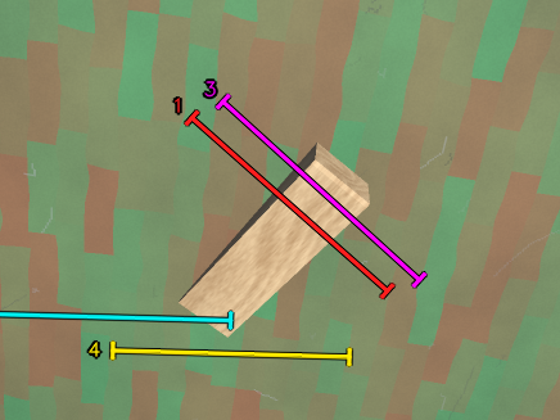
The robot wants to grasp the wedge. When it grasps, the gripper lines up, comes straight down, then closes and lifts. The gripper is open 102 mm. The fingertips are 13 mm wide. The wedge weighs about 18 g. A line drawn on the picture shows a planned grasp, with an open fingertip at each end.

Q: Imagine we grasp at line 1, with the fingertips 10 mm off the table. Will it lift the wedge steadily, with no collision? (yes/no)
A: yes
